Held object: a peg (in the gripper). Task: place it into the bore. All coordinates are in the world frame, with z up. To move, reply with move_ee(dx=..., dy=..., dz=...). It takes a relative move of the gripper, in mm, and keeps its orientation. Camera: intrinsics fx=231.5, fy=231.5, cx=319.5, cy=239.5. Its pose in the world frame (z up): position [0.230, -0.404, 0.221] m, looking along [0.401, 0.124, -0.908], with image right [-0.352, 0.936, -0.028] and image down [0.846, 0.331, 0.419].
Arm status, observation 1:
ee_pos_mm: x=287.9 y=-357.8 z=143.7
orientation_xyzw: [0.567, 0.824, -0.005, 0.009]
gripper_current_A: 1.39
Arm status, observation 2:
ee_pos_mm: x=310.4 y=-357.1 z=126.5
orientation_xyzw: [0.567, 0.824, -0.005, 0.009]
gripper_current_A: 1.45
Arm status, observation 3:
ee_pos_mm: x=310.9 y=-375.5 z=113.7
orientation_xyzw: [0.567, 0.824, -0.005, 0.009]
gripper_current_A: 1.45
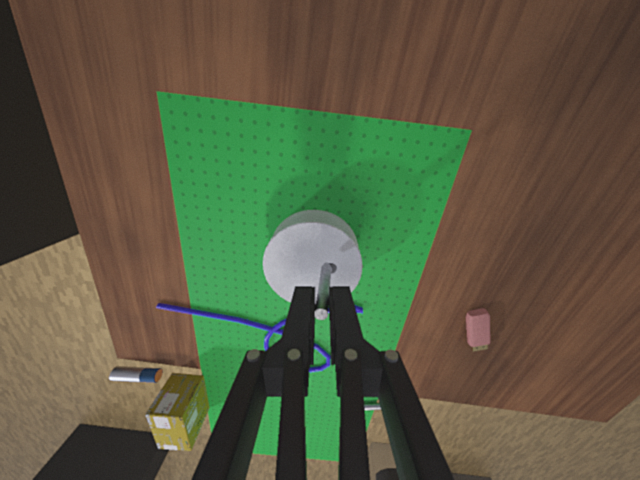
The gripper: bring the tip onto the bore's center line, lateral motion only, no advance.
move_ee(dx=5.3, dy=5.3, dz=0.0)
